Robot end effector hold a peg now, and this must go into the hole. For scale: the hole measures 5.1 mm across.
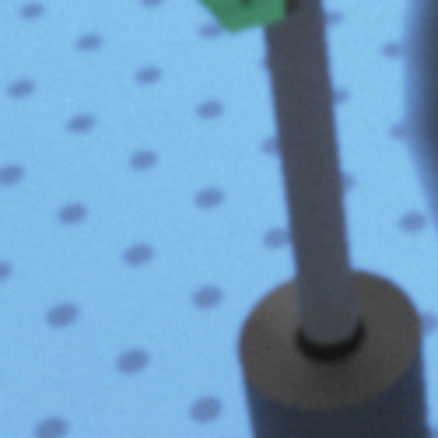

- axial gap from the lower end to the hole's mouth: 1 mm
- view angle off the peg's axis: 41 deg
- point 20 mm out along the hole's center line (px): (305, 135)
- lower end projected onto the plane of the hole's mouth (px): (331, 335)
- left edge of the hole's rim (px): (295, 341)
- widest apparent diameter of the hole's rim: 70 px
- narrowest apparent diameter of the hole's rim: 52 px
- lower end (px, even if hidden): (330, 326)
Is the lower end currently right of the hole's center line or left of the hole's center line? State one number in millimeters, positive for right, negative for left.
0
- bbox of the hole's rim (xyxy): [295, 308, 364, 362]
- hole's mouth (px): (330, 335)
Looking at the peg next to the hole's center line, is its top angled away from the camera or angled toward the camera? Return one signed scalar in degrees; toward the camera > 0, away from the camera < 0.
0
